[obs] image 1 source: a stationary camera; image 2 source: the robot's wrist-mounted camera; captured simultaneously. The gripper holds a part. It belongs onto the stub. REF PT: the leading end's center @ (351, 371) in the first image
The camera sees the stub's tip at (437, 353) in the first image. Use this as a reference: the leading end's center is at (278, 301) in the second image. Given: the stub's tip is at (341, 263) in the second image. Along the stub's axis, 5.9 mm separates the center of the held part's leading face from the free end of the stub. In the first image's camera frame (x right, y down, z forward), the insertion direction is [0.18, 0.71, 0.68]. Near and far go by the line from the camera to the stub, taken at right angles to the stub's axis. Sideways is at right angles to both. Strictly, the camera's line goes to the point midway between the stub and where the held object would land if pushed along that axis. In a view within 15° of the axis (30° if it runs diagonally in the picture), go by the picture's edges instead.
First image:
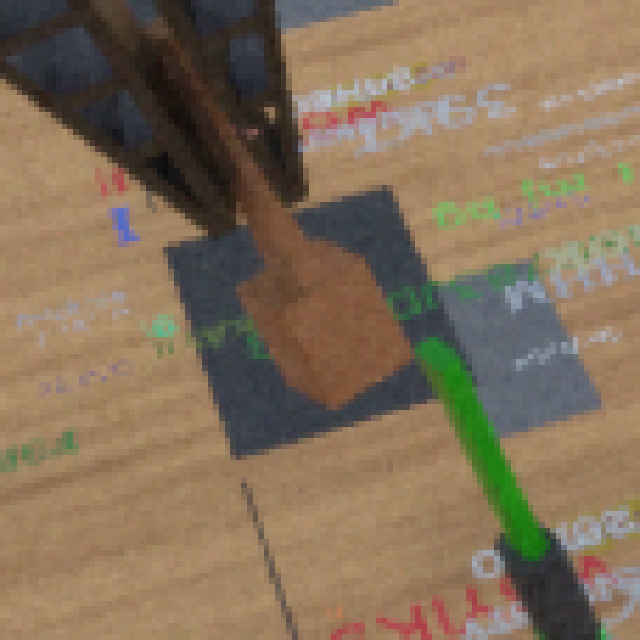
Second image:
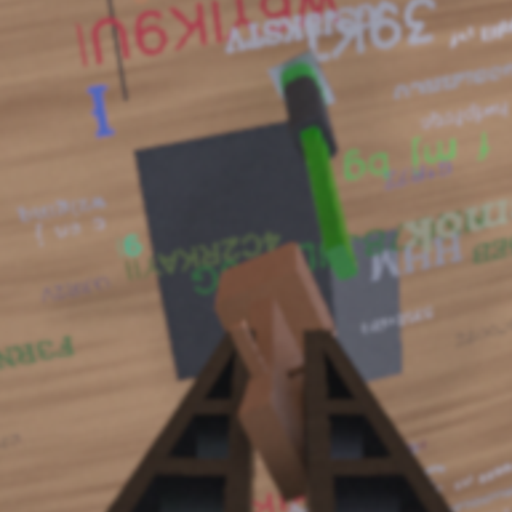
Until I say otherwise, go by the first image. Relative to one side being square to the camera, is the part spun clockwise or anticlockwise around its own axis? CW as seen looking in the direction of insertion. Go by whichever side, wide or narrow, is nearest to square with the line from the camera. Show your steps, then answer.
Across its leading end, its midline runs from (309, 398) to (392, 344)
Square to the camera, that would run from (306, 395) to (396, 347)
So it's rolled about 14° anticlockwise
So: anticlockwise
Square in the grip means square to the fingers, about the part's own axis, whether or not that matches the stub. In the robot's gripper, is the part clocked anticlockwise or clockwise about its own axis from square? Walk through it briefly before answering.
Across its leading end, its midline runs from (309, 398) to (392, 344)
Square in the fingers, that would run from (305, 391) to (397, 351)
So it's rolled about 24° anticlockwise
So: anticlockwise
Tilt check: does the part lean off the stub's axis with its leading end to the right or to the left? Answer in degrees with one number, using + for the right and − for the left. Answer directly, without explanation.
2
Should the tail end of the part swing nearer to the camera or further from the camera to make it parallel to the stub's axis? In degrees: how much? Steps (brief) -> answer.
Leading end at (351, 371)
50 mm back along its center line: (193, 80)
If it were straight, that would be at (225, 124)
The difference has a component of 71.1 px further from the camera
At about 4.25 px/mm, that's 71.1 / 4.25 = 16.7 mm
Its tail end leans asin(16.7 / 50) = 20° that way, so its leading end points nearer to the camera
So: 20° nearer
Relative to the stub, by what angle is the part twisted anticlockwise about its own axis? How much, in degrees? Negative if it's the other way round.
-1
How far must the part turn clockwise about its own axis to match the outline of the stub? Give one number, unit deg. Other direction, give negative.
-1
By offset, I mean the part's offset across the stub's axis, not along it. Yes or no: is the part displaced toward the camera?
Yes
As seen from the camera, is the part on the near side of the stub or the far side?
near
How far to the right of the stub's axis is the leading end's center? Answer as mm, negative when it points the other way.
-12.3
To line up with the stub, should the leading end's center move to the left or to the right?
right
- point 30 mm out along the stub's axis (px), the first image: (369, 212)
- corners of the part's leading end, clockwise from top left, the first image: (286, 385), (368, 333), (417, 357), (333, 411)
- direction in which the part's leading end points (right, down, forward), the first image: [0.35, 0.84, 0.42]
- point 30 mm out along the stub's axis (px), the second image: (366, 373)
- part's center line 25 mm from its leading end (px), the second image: (278, 353)
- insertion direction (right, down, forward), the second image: [-0.08, -0.44, 0.89]
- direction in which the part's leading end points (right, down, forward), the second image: [0.00, -0.13, 0.99]
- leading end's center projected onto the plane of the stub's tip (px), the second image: (275, 281)
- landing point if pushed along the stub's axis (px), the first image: (365, 397)
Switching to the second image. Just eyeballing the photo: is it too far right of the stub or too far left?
It's too far left.
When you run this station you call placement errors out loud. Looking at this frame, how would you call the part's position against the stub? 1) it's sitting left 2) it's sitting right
1
